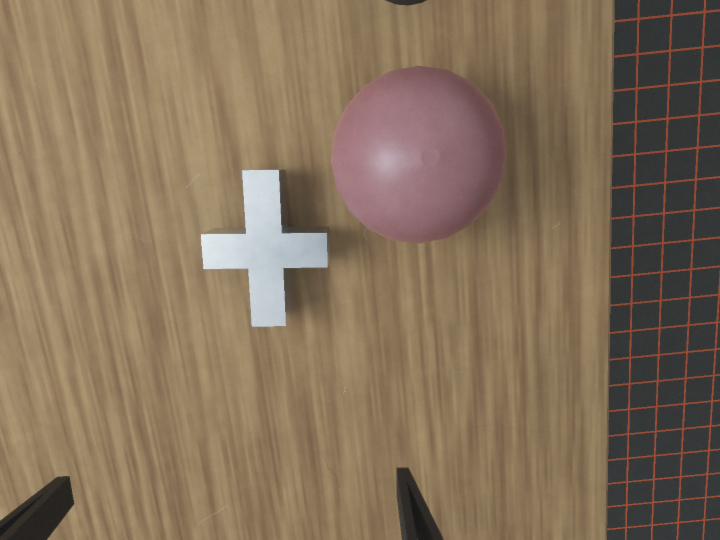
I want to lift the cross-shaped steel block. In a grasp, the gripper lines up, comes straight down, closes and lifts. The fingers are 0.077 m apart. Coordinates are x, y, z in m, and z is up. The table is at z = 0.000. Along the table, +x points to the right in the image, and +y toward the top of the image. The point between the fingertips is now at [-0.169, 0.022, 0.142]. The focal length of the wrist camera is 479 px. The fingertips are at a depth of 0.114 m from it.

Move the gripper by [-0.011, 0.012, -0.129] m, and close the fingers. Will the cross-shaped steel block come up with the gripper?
Yes

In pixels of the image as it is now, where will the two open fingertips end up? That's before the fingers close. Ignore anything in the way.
[196, 294] and [352, 291]
